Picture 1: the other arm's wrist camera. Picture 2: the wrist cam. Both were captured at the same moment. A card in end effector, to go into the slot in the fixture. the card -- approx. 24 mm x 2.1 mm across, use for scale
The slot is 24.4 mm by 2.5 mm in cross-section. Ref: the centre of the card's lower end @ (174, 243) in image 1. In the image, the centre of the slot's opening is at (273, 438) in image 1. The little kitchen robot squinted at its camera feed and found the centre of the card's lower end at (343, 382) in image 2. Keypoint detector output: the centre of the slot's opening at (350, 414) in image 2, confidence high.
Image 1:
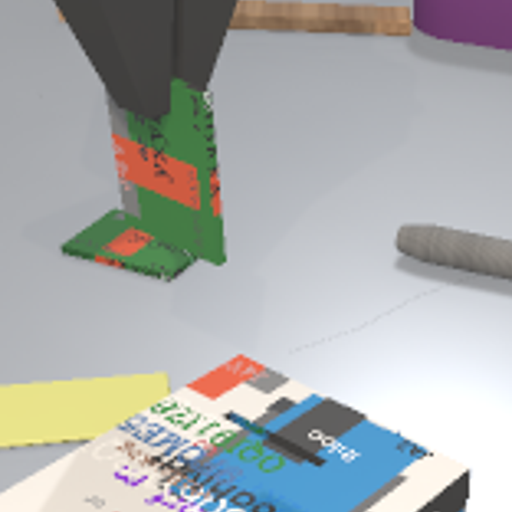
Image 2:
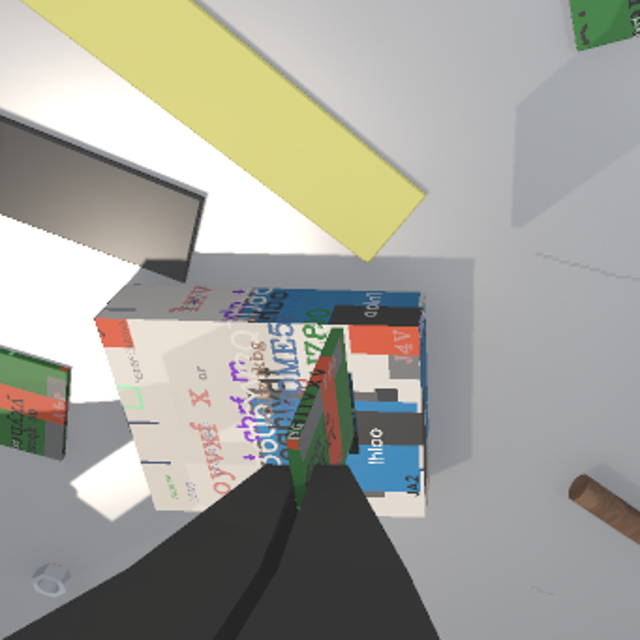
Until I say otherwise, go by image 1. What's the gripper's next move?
Shift the card 15.6 mm right and 24.3 mm to the near side. Then slide it straight in.
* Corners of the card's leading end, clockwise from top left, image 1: (125, 225), (133, 221), (226, 262), (218, 267)
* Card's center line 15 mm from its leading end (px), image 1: (165, 167)
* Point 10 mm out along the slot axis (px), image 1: (271, 394)
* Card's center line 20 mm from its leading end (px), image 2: (319, 450)
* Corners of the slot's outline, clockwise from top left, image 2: (340, 371), (351, 372), (359, 454), (349, 453)
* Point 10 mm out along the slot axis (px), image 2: (343, 440)
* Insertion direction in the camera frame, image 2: [0.02, -0.59, 0.81]
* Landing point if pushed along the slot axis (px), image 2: (365, 310)
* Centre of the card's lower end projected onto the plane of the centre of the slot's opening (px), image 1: (186, 370)
